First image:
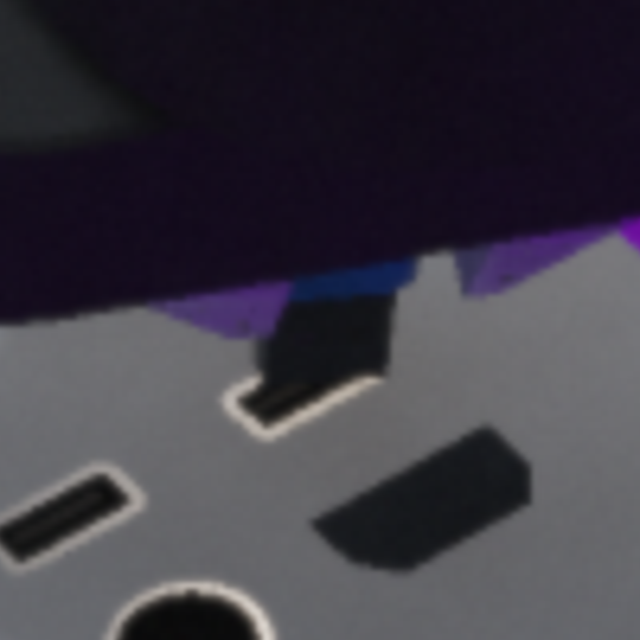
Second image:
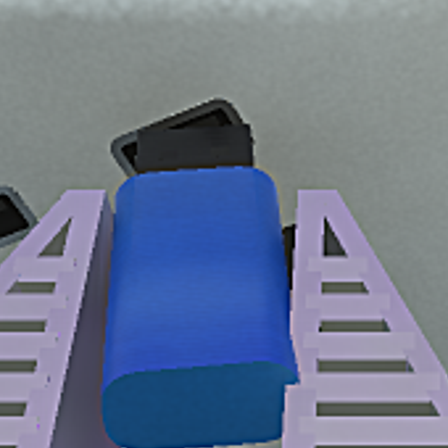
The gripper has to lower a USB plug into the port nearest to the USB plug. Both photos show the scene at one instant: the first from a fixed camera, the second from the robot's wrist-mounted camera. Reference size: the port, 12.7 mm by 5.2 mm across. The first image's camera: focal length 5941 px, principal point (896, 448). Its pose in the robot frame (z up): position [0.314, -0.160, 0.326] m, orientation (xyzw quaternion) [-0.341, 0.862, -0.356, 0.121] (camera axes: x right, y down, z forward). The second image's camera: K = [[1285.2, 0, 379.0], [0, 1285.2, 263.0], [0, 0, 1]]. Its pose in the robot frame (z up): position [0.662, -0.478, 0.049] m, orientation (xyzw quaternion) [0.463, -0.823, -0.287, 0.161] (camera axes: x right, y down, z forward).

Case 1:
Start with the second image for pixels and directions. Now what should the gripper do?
Tilt the USB plug's rear end 6° to the left and 5° away from the viewer, pivoting on its tip. Roll it 24° anticlockwise, as seen from its rear end. Shift the USB plug 1 mm to the left and 1 mm away from the viewer. Then push it straight in.
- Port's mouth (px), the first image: (304, 385)
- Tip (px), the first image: (319, 368)
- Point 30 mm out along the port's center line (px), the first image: (291, 149)
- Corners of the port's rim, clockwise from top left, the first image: (232, 399), (342, 339), (376, 370), (265, 431)
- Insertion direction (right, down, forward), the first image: [-0.03, 0.70, 0.72]
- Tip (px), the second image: (195, 145)
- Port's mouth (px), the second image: (181, 145)
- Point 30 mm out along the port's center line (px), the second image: (141, 328)
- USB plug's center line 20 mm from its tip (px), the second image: (198, 249)
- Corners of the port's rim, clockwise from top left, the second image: (118, 147), (222, 106), (245, 144), (143, 183)
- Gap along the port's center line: 1 mm
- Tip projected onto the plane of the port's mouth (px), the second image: (196, 139)
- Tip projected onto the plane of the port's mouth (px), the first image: (320, 376)

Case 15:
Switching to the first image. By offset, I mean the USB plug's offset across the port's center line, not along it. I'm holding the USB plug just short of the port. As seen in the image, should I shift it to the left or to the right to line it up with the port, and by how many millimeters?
To the left, 2 mm
